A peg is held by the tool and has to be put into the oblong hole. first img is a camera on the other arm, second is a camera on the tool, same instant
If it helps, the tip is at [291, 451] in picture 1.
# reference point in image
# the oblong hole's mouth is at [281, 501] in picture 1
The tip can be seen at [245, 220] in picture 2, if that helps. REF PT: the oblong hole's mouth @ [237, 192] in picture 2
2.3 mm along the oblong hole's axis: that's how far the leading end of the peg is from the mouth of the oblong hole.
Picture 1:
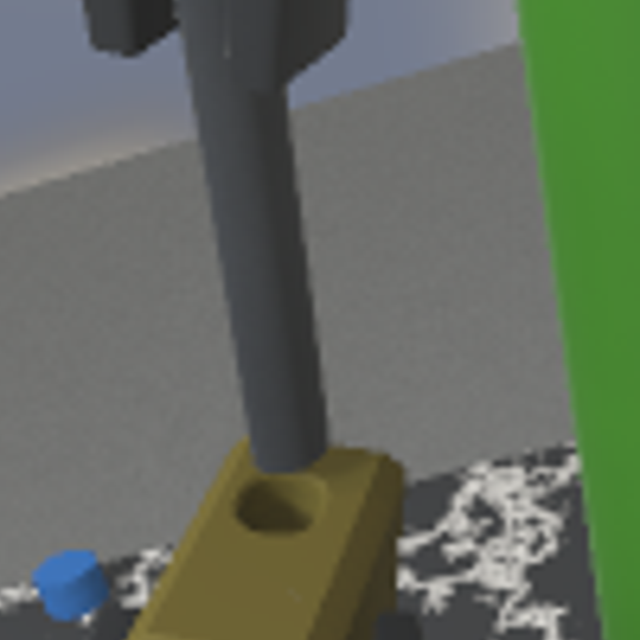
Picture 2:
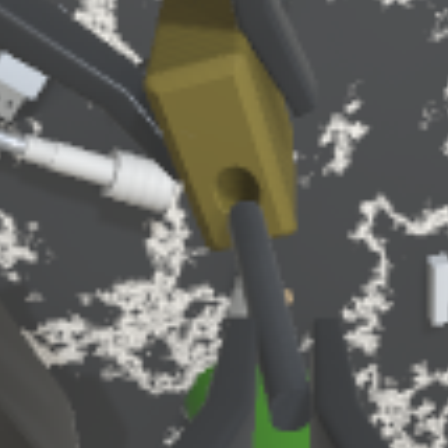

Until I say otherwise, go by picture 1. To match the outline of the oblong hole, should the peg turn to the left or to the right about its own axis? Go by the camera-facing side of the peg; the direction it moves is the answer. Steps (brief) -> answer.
Across its tip, its midline runs from [263, 446] to [320, 456]
Matched to the oblong hole, that would run from [260, 451] to [324, 452]
So it's rolled about 16° to the left
Answer: Right
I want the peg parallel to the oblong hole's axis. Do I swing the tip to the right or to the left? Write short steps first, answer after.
Tip at [291, 451]
20 mm back along its center line: [259, 232]
If it were straight, that would be at [294, 236]
The difference has a component of 35.5 px to the left
At about 12.55 px/mm, that's 35.5 / 12.55 = 2.8 mm
Its back end leans asin(2.8 / 20) = 8° that way, so its tip points to the right
Answer: Left
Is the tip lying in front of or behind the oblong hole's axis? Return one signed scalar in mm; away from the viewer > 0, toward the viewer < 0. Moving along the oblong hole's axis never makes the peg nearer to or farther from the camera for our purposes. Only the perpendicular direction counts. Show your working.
Picture 1: tip at [291, 451], oblong hole at [281, 501]
Picture 2: tip at [245, 220], oblong hole at [237, 192]
Let g be the gap along the axis, d the offset away from picture 1's camera, and s the offset to the right in picture 1
s ≈ 0.9 mm
In picture 1 it looks 4.4 mm out along the axis: 0.82 g + 0.57 d = 4.4
In picture 2 it looks 1.7 mm across the axis (right is positive): 0.56 d - 0.83 s = 1.7
Solving: g = 2.3 mm, d = 4.4 mm
Answer: 4.4
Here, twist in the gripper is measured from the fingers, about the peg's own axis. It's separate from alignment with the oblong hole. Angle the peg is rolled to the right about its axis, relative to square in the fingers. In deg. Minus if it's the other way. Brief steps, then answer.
Across its tip, its midline runs from [263, 446] to [320, 456]
Square in the fingers, that would run from [263, 446] to [320, 456]
So it's rolled about 0°
Answer: 0
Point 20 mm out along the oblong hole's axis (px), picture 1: [282, 289]
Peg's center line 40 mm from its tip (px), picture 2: [283, 375]
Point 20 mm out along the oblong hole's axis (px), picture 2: [233, 262]
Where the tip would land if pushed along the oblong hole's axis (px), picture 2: [245, 212]
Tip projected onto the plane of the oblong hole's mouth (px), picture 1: [291, 473]
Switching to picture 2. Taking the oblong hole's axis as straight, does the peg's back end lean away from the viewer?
No
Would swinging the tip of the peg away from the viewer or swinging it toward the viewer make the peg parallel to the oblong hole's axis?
Toward
